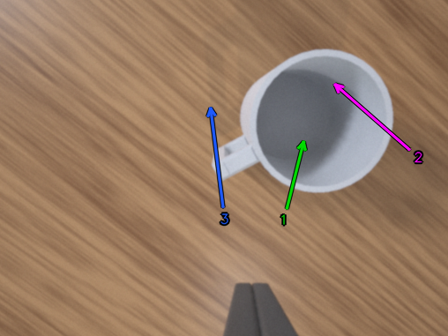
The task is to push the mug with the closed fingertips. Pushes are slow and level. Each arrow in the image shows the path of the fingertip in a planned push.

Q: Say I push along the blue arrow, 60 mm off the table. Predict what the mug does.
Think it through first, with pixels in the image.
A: The push goes from (223, 206) to (210, 108).
In the image, it goes mostly up.
The center of mass is at (290, 122). Projected to the push's height, it's at (295, 124).
The push's line passes left of the center of mass.
Pushing up, left of the center of mass, turns it clockwise.
Answer: It slides, and turns clockwise by about 40° (seen from above).
